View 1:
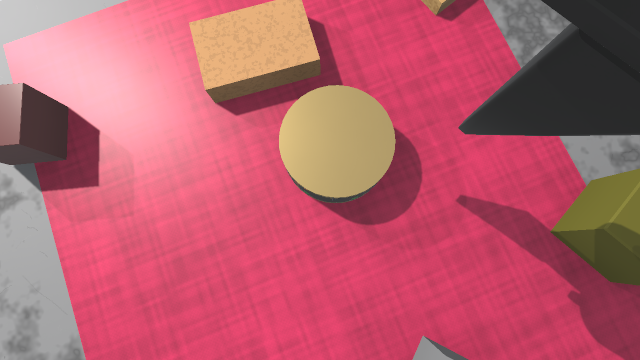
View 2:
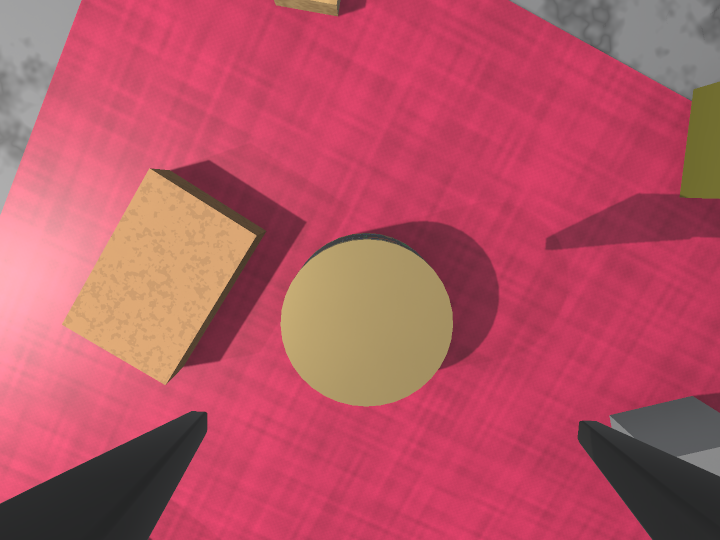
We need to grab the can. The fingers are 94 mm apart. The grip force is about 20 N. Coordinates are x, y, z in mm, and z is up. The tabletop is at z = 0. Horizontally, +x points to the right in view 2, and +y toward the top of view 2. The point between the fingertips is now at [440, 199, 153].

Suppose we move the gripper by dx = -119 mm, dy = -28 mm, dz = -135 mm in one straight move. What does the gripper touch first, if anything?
Nothing

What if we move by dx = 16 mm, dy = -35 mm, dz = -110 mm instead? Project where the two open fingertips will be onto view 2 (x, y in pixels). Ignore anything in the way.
[313, 382] and [506, 386]

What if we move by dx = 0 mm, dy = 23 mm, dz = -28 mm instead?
[231, 307] and [543, 315]
